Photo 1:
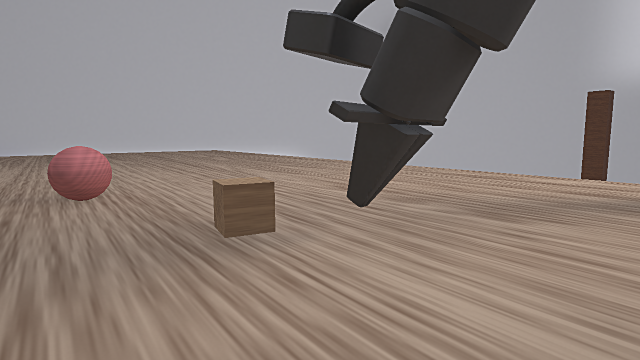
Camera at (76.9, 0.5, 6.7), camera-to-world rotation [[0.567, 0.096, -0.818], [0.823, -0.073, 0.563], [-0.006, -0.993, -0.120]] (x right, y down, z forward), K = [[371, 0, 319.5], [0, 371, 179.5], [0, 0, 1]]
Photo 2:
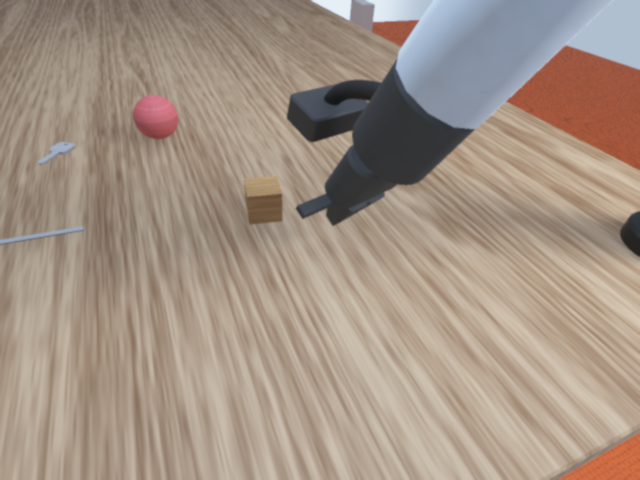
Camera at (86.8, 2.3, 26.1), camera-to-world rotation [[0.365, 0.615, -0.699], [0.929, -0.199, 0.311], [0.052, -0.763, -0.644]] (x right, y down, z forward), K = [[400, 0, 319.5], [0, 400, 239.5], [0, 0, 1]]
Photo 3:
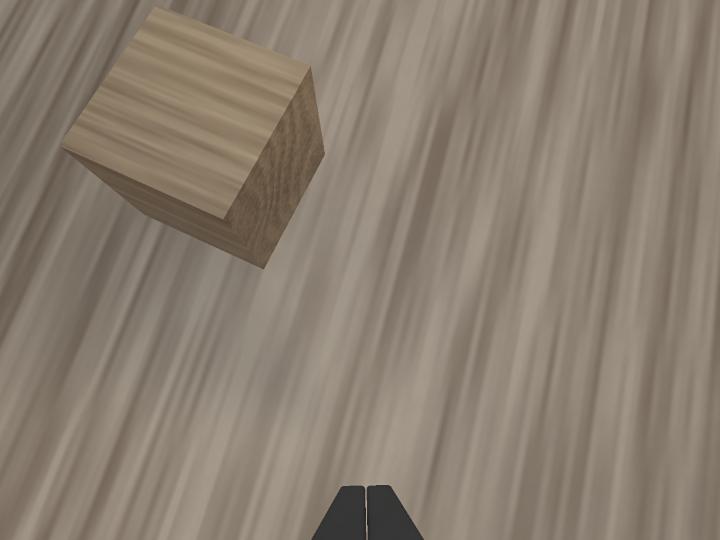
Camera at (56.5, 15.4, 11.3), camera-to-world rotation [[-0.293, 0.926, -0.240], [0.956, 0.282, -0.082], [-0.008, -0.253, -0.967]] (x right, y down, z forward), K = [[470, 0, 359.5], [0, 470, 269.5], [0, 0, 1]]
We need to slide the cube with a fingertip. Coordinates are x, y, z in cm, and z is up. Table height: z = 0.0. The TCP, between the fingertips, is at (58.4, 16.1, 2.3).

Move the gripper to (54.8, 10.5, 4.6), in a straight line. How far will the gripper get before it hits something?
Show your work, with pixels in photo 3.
Path of the gripper's tip: (366, 513) to (87, 187)
Height above the table: 2.3 cm to 4.6 cm
Nothing is in the way.
Answer: All the way
